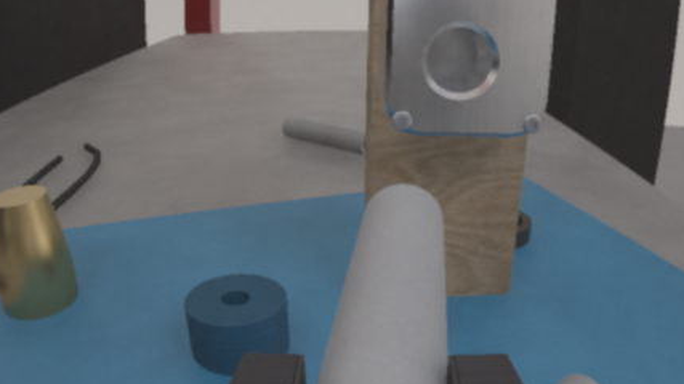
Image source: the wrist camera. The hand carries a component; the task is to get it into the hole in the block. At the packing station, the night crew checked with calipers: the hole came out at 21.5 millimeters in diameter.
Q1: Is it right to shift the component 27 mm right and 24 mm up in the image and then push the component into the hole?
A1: No. Tilt the component's rear end 10° right, pivoting on its tip. Then make that move, and push it straight in.

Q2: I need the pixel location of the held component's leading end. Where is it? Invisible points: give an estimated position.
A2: (403, 221)

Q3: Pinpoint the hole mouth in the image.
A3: (461, 61)

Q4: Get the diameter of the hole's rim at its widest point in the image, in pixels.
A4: 67 px

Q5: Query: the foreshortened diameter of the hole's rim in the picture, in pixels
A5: 66 px

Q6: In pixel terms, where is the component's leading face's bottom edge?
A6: (403, 257)

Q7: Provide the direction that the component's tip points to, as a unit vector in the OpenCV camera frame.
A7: [0.06, -0.41, 0.91]

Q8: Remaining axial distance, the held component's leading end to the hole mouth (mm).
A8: Can't tell exactly from nearly end-on: roughly 57 to 77 mm. A side view would settle it.

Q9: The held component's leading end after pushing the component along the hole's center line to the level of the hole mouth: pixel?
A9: (375, 137)

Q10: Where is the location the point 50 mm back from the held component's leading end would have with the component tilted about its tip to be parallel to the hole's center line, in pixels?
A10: (450, 365)
